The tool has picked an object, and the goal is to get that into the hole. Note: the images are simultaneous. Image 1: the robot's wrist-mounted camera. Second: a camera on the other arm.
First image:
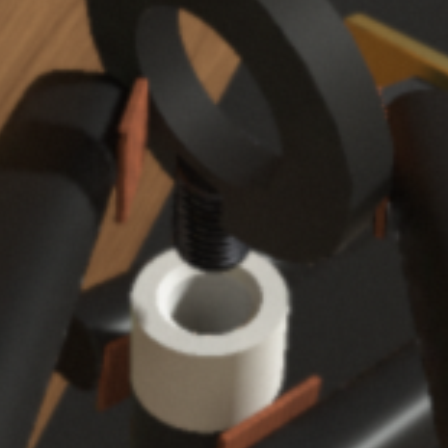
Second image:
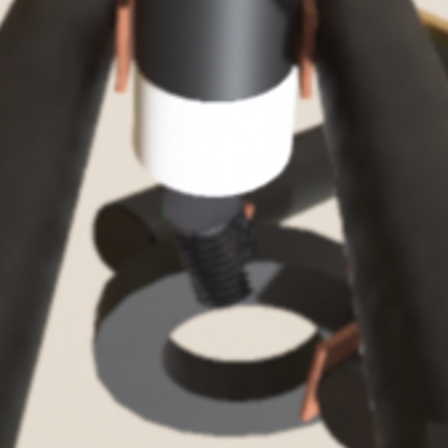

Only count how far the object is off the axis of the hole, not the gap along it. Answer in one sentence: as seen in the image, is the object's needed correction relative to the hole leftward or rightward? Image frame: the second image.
Its needed correction is rightward.

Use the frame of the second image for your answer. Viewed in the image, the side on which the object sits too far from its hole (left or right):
Left

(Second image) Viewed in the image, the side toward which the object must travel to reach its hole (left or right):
Right

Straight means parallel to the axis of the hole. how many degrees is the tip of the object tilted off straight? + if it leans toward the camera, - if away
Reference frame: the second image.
+11.4°

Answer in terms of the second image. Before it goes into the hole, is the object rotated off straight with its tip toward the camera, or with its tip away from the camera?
It's rotated with its tip toward the camera.

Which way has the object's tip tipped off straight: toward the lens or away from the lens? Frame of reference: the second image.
Toward the lens, by 11.4°.

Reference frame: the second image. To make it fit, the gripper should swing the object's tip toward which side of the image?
Right

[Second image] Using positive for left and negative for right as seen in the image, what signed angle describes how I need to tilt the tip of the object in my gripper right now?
-12.8°

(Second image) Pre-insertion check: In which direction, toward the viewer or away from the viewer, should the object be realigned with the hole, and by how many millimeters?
Away from the viewer, 1 mm

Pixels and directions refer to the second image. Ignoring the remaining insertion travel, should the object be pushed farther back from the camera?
Yes.
